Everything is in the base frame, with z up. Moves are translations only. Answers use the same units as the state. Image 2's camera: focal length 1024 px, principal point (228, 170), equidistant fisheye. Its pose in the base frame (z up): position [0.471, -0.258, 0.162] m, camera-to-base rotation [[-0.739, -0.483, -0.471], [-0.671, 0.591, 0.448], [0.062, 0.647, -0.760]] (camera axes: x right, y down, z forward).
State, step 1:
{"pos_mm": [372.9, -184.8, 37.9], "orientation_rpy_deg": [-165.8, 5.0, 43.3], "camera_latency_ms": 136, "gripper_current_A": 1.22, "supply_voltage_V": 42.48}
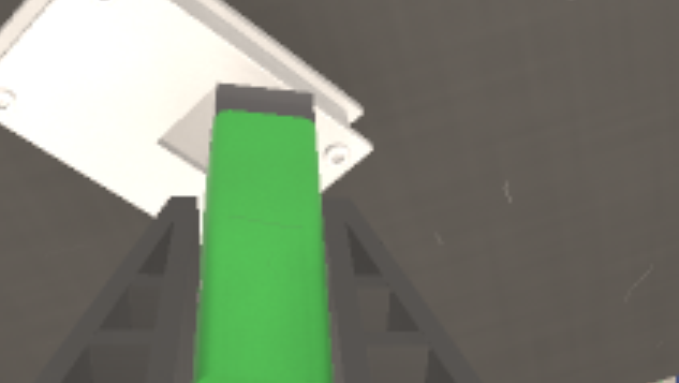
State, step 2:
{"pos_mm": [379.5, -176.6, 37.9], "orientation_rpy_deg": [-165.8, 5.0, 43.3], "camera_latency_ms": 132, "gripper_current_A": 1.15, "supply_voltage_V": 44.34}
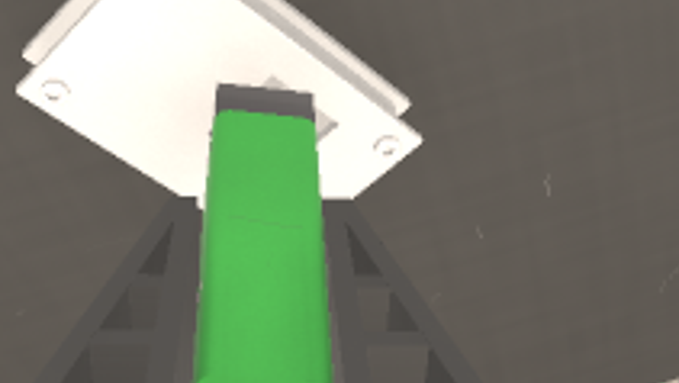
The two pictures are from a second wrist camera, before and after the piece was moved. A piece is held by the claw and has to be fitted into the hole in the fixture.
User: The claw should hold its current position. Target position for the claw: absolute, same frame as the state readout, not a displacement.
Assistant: [379.5, -176.6, 37.9]

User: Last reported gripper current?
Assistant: 1.15 A

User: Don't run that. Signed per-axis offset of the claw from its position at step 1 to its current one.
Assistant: [6.6, 8.2, 0.0]
